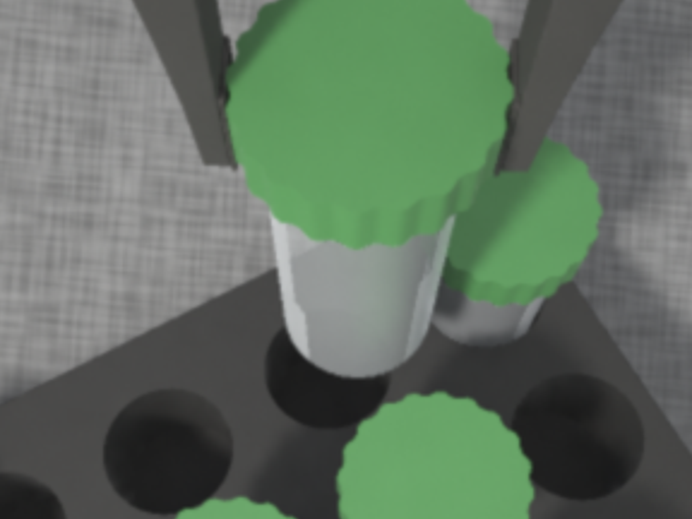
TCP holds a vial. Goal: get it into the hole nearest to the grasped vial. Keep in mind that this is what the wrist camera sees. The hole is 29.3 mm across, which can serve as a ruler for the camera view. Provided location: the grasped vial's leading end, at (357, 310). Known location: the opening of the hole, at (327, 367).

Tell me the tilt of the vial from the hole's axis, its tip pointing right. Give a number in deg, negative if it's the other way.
0
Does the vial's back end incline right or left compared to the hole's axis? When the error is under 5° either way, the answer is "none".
none
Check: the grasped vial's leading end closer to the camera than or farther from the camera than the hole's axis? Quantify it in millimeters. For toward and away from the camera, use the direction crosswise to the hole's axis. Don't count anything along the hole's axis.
0.9 mm closer
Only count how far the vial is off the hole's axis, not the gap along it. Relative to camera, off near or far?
Near
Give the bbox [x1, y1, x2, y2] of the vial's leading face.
[292, 252, 421, 371]
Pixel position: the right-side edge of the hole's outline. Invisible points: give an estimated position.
(392, 367)
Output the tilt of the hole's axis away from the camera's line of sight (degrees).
20
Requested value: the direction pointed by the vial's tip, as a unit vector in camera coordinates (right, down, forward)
[0.03, 0.27, 0.96]
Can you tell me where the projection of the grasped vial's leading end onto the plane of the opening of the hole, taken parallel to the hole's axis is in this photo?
(354, 371)
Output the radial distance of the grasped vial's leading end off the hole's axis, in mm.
6.1
